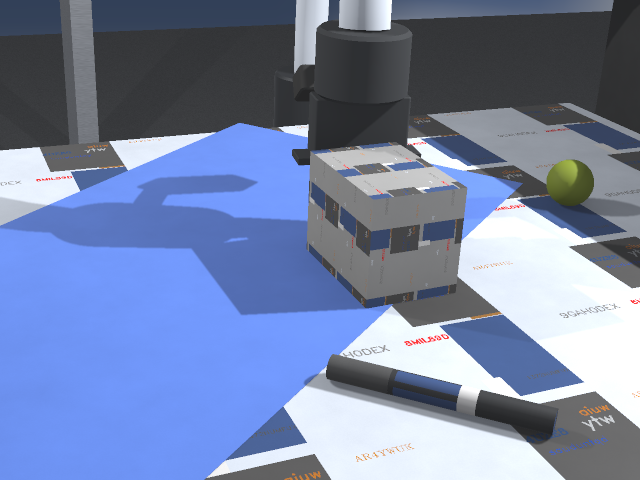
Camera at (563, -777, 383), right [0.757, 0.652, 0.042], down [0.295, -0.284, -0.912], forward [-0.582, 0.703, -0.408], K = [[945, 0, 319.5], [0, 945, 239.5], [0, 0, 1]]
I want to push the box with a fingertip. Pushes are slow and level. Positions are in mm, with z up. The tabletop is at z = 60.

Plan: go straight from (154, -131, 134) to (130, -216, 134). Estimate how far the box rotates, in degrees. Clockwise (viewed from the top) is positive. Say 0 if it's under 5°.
-34
